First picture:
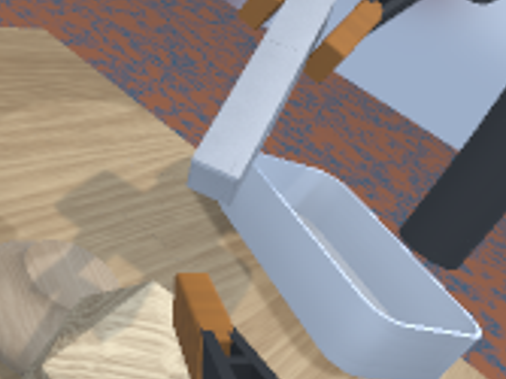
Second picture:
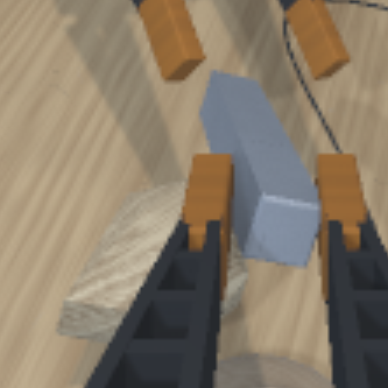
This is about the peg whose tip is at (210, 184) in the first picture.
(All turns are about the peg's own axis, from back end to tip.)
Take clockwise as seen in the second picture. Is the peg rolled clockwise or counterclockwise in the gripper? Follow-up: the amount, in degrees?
clockwise, 16.8°
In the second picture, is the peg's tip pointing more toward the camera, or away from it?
away
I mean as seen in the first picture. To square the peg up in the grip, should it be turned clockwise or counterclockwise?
clockwise
